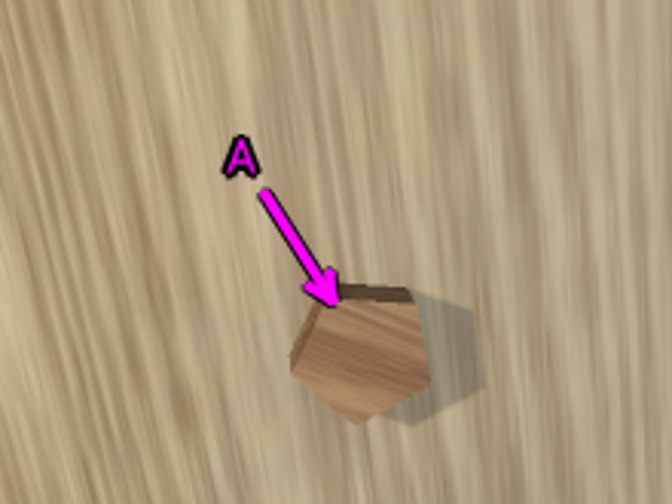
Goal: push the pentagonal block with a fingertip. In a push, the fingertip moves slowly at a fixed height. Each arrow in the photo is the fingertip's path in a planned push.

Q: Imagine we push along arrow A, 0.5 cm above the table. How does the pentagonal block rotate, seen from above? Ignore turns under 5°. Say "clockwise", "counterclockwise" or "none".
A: none
